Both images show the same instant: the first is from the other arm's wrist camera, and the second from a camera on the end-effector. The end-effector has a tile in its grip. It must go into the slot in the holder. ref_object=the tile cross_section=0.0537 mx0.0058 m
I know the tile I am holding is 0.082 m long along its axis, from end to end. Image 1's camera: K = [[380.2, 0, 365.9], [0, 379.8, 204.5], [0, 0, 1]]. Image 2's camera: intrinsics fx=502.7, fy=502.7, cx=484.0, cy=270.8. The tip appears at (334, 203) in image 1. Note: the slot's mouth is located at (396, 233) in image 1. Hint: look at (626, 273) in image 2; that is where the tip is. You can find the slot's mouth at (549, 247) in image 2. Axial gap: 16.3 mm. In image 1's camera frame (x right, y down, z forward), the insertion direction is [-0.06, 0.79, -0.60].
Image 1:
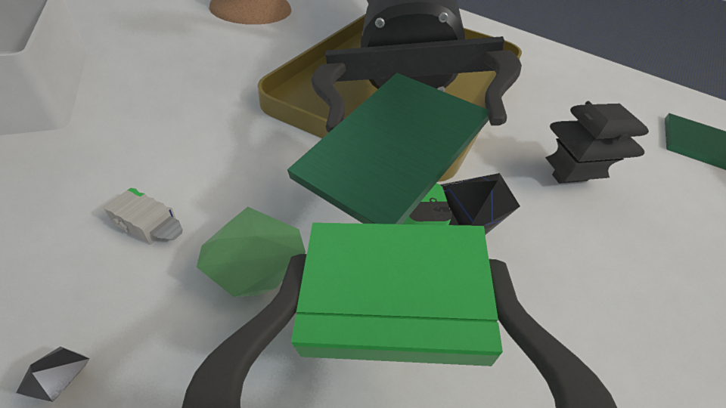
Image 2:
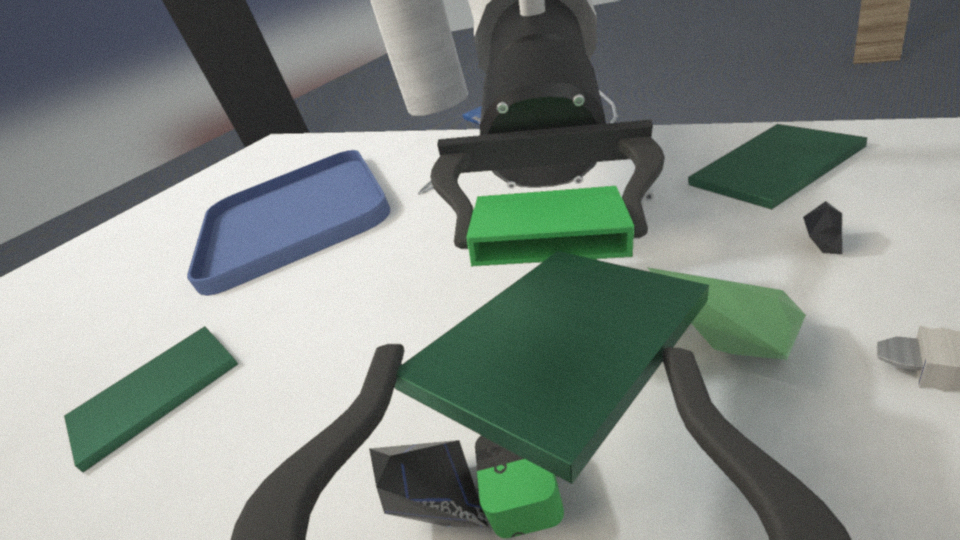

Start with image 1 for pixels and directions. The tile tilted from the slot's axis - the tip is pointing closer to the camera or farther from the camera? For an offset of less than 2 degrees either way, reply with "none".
farther
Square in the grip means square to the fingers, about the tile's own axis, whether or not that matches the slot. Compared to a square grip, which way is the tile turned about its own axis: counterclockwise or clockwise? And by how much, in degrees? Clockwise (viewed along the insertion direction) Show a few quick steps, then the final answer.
Across its tip, its midline runs from (288, 174) to (388, 236)
Square in the fingers, that would run from (289, 177) to (388, 233)
So it's rolled about 4° counterclockwise
Answer: counterclockwise, 4 degrees
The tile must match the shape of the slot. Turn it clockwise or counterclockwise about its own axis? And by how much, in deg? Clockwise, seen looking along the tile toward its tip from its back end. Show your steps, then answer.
Across its tip, its midline runs from (288, 174) to (388, 236)
Matched to the slot, that would run from (288, 174) to (388, 235)
So it's rolled about 0°
Answer: 0 degrees
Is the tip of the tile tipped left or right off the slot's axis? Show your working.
Tip at (334, 203)
50 mm back along its center line: (404, 132)
If it were straight, that would be at (346, 121)
The difference has a component of 58.8 px right
At about 2.1 px/mm, that's 58.8 / 2.1 = 28.0 mm
Its back end leans asin(28.0 / 50) = 34° that way, so its tip points left
Answer: left
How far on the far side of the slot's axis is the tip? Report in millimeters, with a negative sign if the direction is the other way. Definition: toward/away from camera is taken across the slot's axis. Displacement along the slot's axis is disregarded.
6.1
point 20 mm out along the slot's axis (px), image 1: (397, 191)
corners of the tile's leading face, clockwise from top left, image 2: (557, 250), (709, 284), (707, 300), (558, 264)
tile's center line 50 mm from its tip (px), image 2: (545, 350)
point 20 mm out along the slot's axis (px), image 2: (551, 274)
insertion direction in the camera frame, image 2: [0.08, -0.49, 0.87]
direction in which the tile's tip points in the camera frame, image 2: [0.63, -0.41, 0.66]
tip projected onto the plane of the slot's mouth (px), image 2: (618, 251)
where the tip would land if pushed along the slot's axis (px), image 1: (330, 236)
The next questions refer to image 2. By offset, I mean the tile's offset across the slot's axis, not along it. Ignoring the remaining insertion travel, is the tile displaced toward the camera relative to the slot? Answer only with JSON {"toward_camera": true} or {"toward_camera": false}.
{"toward_camera": false}
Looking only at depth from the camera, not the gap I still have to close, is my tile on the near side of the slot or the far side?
It's on the far side.
